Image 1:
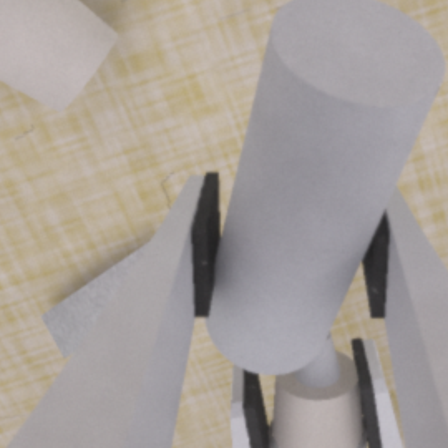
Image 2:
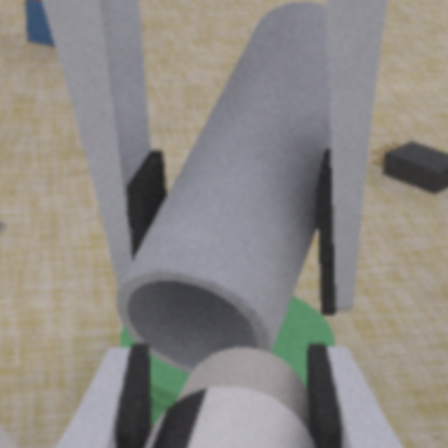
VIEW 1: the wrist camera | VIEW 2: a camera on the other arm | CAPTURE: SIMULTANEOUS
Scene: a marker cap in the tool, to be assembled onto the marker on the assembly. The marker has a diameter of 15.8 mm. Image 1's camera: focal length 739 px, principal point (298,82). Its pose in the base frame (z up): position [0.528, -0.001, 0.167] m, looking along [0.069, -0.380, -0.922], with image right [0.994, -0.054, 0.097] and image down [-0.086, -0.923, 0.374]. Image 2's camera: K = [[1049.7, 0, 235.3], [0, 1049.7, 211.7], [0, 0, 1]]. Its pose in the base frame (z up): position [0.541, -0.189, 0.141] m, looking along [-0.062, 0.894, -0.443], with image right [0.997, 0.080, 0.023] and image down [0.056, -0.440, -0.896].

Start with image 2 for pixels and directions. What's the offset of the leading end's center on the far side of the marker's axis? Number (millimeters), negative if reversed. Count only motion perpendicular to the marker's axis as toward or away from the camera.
-0.4

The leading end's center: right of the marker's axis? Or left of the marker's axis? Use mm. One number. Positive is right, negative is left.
-8.8

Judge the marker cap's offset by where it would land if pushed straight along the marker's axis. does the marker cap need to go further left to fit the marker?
no

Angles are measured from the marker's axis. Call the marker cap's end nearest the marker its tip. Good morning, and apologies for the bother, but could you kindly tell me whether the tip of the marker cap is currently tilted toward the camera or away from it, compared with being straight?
Away

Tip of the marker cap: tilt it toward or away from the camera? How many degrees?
Toward, 29°

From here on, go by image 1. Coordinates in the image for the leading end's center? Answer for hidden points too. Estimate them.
(266,315)

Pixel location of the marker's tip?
(317,334)

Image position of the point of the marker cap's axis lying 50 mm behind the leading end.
(344,86)

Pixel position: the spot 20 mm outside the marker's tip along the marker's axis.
(316,224)

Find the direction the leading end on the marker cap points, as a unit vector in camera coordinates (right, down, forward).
[-0.21, 0.74, 0.64]

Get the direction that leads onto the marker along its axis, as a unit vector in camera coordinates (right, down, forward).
[0.01, 0.97, 0.25]

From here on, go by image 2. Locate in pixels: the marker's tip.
(254,375)

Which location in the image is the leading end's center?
(191,328)

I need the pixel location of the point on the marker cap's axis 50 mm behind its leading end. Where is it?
(301,80)

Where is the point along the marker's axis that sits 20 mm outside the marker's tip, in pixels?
(271,306)

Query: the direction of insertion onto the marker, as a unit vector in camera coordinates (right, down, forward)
[-0.13, 0.32, -0.94]

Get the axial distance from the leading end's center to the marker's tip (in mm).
5.7 mm

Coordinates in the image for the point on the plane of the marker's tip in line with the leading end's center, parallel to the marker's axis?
(183,348)

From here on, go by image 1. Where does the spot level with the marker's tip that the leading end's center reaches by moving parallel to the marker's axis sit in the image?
(267,346)
